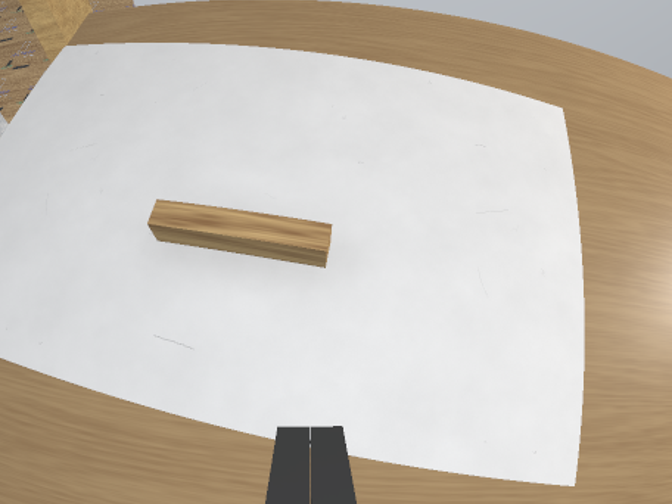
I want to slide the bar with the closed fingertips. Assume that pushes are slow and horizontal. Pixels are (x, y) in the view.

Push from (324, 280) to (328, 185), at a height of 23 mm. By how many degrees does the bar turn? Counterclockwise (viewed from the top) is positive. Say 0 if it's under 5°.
39
